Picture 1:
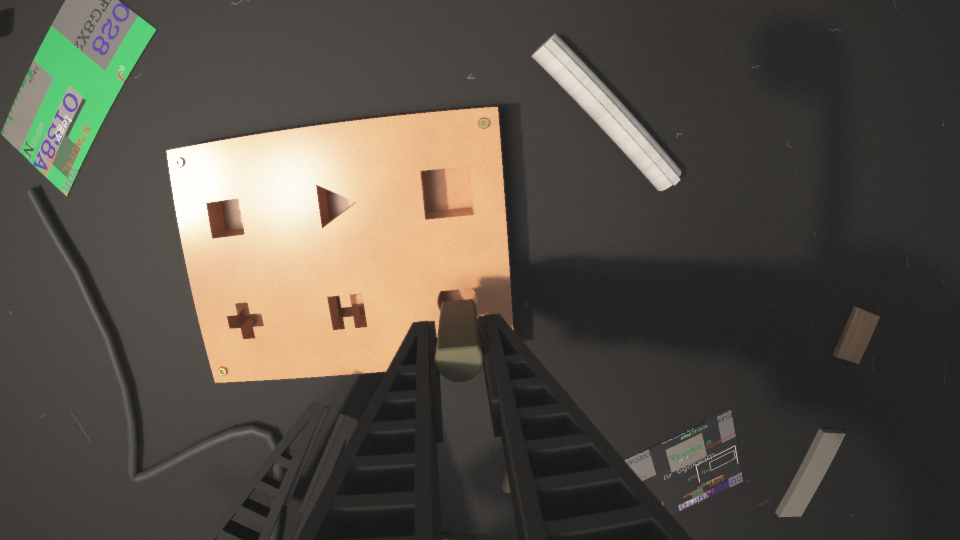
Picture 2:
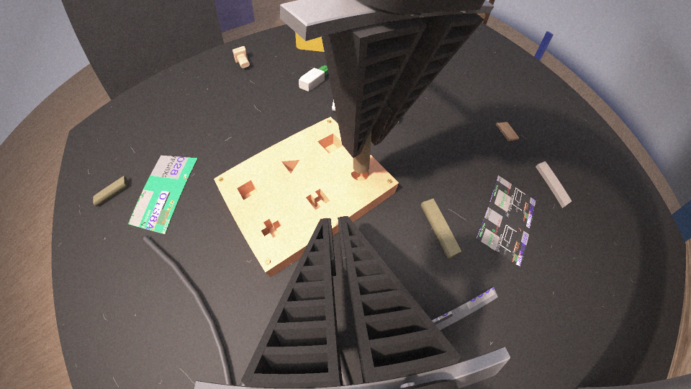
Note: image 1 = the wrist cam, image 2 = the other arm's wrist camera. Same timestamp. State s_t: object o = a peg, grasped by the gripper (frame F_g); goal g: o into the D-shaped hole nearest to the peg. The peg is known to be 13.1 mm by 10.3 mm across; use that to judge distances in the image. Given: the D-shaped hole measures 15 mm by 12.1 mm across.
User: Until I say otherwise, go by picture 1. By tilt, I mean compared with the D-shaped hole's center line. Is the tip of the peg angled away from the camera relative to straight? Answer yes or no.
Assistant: yes
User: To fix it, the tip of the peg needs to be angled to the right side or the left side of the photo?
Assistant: It needs to be angled to the left side.
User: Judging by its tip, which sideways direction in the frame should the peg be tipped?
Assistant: Left
